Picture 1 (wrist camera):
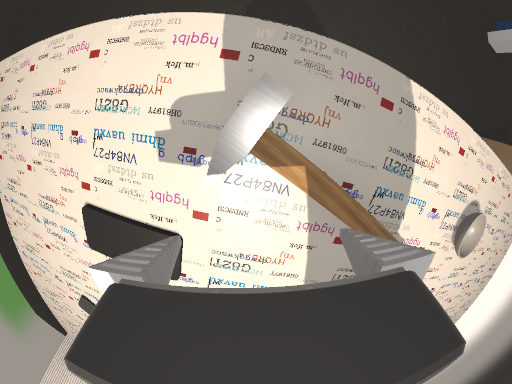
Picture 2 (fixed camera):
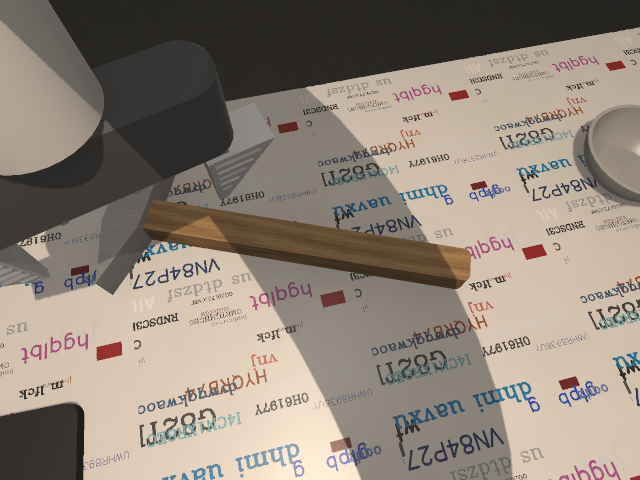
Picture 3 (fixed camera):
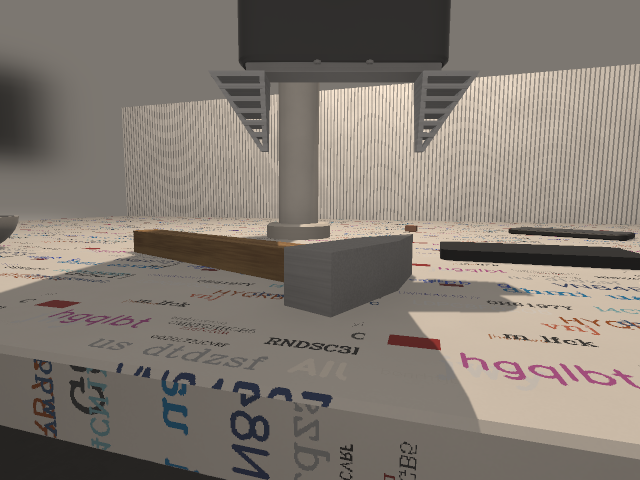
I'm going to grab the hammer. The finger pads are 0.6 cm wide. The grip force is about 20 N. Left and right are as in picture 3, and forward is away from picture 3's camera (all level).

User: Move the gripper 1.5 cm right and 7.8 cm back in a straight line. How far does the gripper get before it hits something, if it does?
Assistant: All the way
